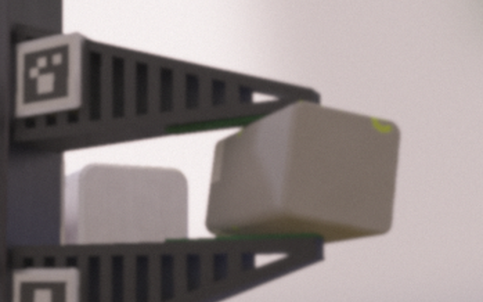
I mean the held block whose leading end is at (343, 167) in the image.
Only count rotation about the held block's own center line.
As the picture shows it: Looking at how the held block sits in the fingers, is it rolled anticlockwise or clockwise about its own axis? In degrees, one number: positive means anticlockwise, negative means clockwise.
-9
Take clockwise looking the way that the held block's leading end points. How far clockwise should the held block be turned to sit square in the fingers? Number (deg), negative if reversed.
+9
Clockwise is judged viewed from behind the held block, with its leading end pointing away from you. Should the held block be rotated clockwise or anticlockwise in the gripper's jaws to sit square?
Clockwise
